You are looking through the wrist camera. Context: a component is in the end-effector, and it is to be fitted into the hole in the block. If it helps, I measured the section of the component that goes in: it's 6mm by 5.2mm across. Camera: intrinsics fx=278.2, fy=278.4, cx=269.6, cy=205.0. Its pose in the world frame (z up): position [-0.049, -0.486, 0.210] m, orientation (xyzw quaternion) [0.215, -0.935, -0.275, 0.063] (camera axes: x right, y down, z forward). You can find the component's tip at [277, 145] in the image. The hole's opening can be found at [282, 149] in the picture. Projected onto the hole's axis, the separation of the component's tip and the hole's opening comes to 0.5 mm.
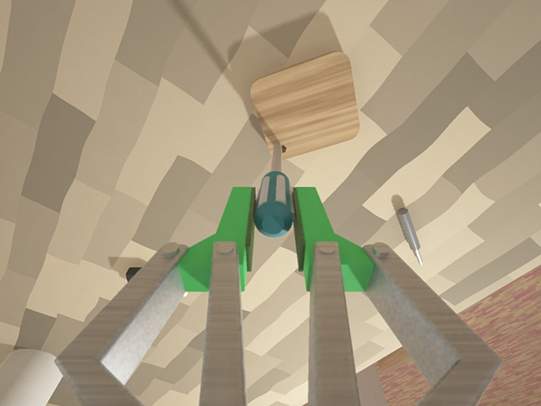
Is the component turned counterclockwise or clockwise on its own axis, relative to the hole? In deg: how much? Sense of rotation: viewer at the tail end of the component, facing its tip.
Unclear from this view: somewhere between 37° clockwise and 6° clockwise. A closer look or another angle would help.
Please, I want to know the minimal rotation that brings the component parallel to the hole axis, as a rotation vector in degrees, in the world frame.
[-6, -6, 0]
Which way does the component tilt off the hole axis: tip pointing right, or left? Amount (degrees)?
right, 1°
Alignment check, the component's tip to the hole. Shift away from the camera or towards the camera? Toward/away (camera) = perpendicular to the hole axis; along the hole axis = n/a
away
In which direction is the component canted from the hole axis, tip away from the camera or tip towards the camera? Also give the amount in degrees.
away, 8°
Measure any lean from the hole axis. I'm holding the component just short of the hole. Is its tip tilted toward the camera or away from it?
Away from the camera.
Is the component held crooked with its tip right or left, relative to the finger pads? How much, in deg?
right, 2°
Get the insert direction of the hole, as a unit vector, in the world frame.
[0.00, 0.00, -1.00]
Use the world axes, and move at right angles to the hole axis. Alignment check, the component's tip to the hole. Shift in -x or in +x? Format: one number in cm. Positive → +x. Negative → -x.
-0.44
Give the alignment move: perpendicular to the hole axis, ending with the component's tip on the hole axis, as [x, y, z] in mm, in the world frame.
[-4.4, 1.3, 0.0]
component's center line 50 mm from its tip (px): [276, 164]
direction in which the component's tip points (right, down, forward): [0.04, -0.42, 0.91]
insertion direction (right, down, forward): [0.00, -0.54, 0.84]
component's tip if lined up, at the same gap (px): [282, 149]
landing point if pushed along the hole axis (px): [277, 145]
